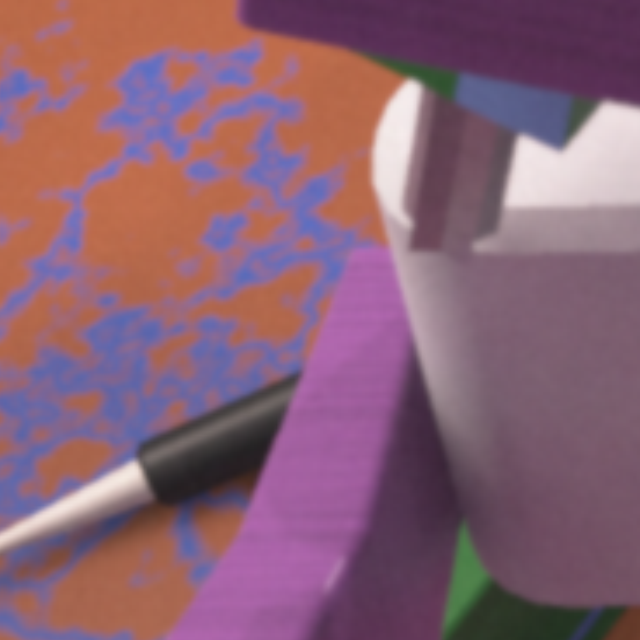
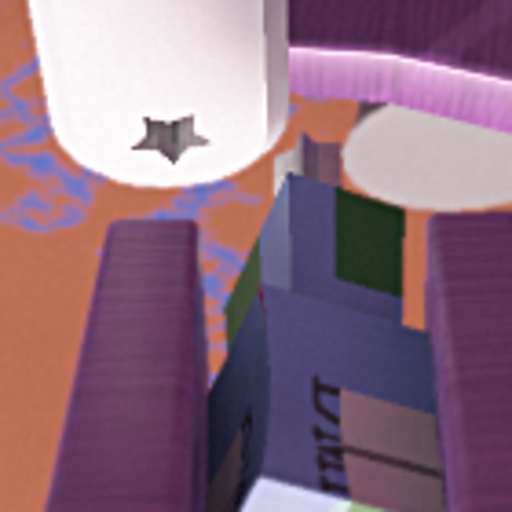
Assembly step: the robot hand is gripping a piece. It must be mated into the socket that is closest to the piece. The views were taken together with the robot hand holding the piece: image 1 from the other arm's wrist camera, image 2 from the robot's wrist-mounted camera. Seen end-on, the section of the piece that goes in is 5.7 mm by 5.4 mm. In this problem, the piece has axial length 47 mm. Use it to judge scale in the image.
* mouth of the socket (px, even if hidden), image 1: x=503, y=115
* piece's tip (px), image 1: x=446, y=232
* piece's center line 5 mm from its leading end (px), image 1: x=458, y=168
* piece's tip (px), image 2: x=310, y=157
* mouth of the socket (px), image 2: x=171, y=137
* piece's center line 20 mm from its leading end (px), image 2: x=313, y=313
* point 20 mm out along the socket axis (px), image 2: x=182, y=343
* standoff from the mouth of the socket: 1.4 mm
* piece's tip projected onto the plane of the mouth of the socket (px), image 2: x=308, y=144
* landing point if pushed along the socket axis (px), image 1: x=449, y=249
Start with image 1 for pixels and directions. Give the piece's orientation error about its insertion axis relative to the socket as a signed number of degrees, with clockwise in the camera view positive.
22°
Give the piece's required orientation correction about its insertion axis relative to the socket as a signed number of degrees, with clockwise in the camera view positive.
-22°
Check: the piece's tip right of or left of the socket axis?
left
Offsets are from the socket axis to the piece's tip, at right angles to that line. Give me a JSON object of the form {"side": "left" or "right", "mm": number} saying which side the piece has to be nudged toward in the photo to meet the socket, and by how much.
{"side": "right", "mm": 4.7}
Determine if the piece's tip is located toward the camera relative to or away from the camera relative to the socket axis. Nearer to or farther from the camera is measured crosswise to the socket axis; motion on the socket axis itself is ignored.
toward
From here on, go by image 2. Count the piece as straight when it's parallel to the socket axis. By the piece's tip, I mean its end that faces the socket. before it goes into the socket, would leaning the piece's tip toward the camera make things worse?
no
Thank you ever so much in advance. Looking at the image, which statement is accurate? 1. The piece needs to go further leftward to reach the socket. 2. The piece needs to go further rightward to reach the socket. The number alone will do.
1
